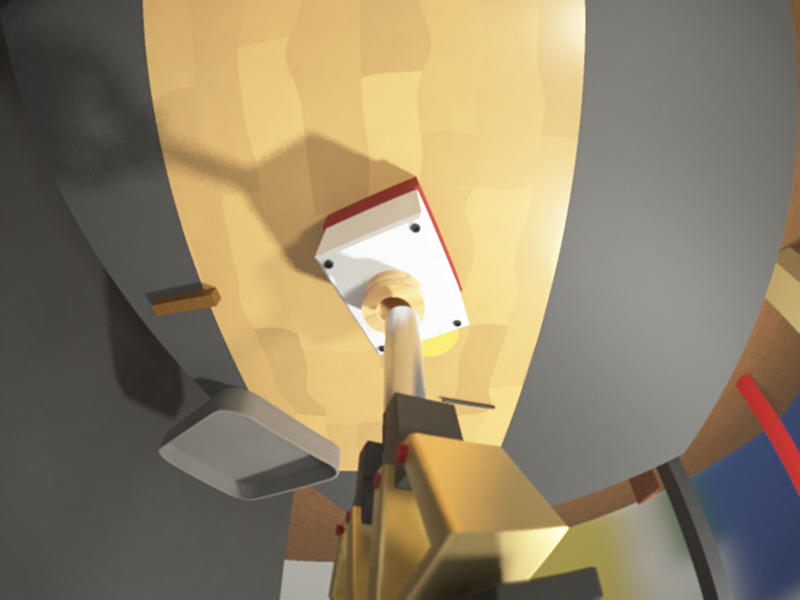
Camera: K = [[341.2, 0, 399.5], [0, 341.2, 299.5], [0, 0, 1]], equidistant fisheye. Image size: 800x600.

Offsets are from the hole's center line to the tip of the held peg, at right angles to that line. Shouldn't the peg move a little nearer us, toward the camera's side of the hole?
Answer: No
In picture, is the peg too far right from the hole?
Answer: Yes
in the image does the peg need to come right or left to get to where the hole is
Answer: left
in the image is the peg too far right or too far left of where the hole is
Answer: too far right
